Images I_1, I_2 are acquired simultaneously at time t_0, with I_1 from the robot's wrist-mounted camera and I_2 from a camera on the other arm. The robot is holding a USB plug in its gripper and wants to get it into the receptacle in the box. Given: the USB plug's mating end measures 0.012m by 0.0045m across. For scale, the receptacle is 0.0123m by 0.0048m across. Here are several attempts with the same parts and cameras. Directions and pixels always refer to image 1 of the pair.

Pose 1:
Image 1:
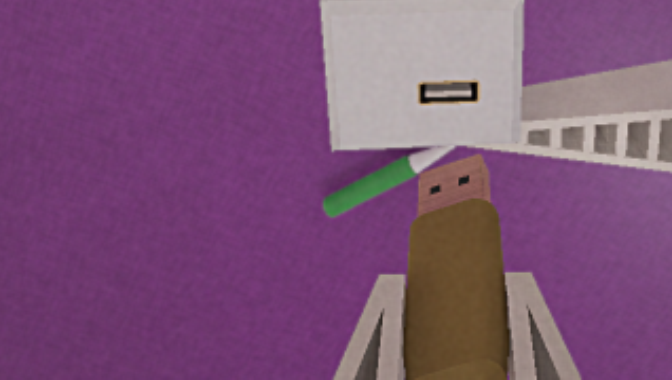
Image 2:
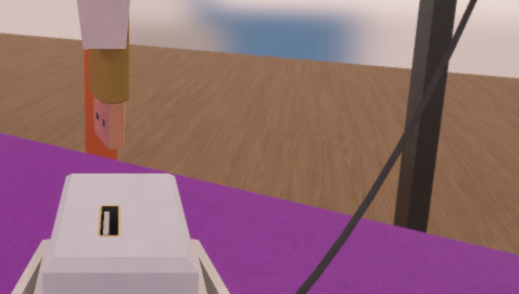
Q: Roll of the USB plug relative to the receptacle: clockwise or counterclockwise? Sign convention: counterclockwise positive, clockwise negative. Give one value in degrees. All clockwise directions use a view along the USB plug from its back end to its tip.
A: +20.8

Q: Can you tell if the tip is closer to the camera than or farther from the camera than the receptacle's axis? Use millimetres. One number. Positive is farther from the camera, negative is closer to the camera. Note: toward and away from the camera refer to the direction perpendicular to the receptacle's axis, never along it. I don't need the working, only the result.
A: 0.0

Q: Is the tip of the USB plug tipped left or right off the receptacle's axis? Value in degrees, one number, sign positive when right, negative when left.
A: +2.1

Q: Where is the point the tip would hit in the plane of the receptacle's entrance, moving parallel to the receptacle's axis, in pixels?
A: (448, 92)

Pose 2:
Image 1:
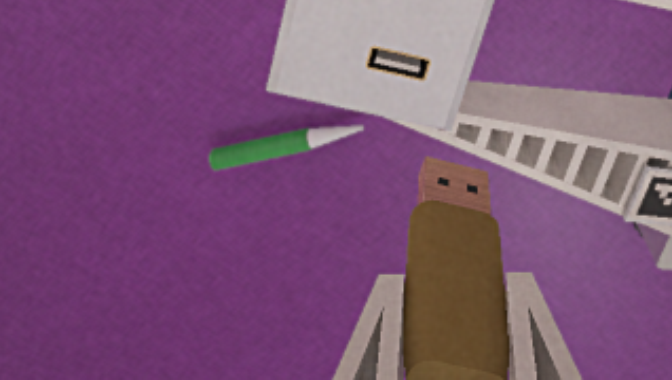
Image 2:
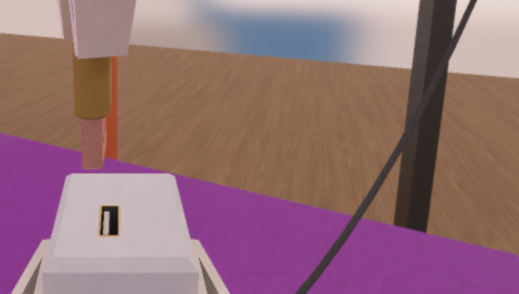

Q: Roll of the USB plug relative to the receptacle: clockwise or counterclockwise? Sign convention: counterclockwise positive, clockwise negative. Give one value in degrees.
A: -2.1

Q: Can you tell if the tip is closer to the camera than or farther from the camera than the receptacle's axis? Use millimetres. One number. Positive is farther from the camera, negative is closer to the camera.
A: +5.6

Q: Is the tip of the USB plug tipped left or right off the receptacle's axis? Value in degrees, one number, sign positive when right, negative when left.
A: 0.0

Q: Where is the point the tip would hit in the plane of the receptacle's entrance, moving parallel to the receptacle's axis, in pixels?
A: (452, 88)

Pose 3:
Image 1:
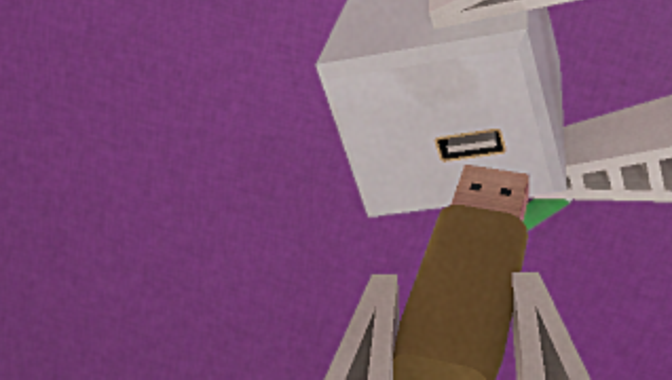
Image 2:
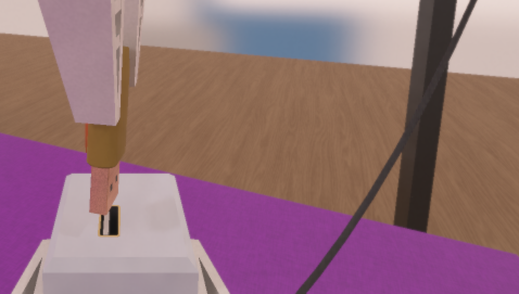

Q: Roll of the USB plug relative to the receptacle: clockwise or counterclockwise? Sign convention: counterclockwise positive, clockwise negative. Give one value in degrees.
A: -13.6

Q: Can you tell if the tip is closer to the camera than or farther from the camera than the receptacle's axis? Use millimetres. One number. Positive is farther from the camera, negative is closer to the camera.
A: -0.6

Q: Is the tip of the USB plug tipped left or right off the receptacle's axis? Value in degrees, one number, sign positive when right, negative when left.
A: +8.2

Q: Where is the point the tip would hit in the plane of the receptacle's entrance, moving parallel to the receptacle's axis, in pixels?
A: (499, 146)

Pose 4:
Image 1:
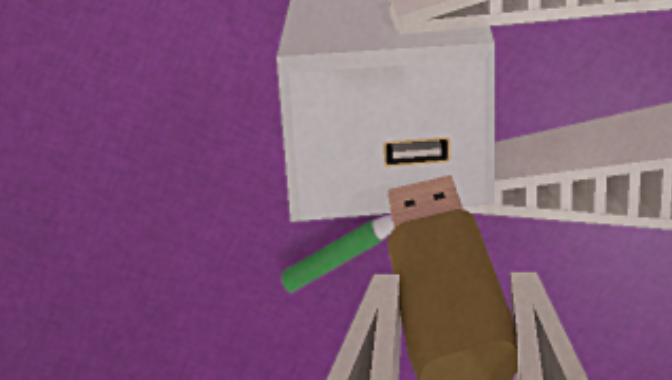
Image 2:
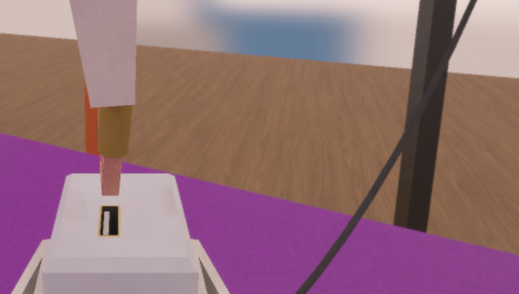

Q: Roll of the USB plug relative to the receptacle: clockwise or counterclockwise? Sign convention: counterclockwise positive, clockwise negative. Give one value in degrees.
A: +5.5

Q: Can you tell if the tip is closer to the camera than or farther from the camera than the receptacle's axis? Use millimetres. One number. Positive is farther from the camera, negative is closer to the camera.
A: +0.1

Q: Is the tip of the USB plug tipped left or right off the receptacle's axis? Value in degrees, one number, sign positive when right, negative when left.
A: -6.0

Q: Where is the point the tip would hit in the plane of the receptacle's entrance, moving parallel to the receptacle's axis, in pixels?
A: (417, 152)
